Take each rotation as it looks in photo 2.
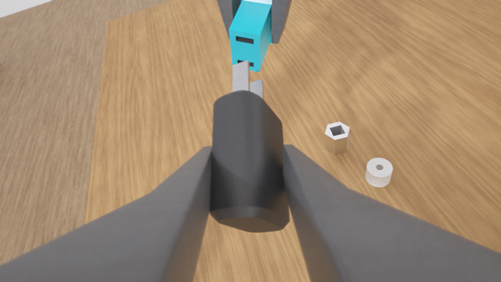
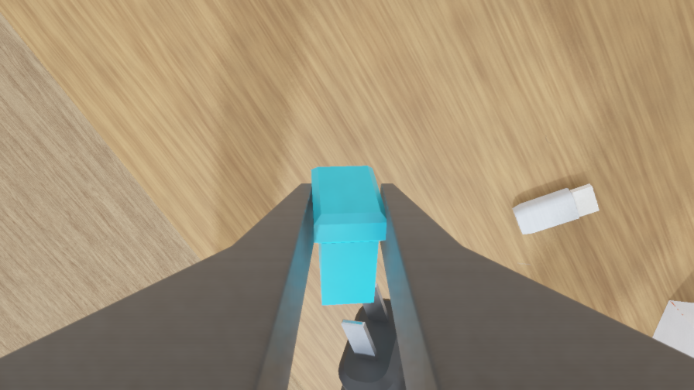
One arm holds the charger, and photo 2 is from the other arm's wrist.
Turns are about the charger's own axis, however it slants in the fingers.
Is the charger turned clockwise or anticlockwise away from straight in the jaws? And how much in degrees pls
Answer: clockwise, 26°
